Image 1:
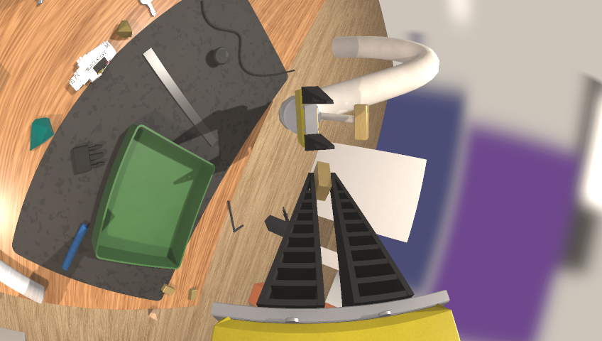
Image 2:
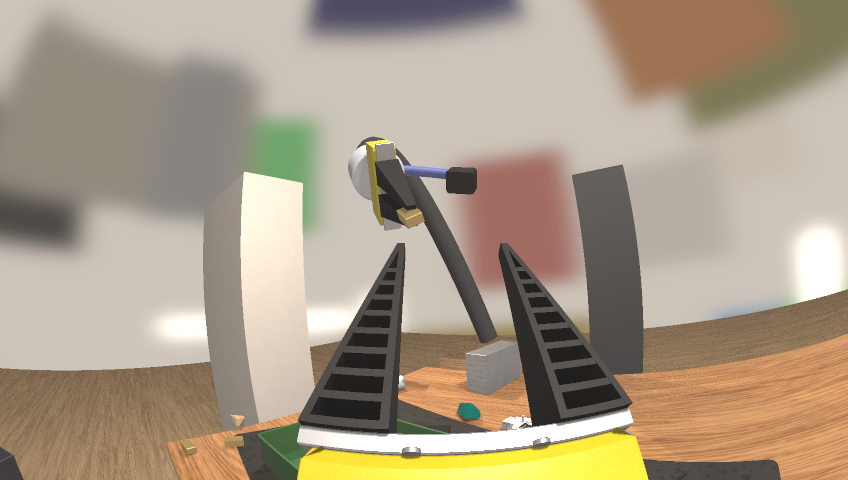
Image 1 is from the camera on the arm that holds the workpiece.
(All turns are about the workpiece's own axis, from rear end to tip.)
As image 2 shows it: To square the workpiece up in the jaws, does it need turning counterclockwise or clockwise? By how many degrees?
14° clockwise
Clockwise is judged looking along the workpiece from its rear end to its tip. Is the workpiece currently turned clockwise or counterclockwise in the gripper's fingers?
clockwise
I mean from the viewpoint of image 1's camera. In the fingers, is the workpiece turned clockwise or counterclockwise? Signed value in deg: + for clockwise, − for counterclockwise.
14
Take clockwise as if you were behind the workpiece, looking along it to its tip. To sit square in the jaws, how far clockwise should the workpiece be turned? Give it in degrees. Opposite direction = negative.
-14
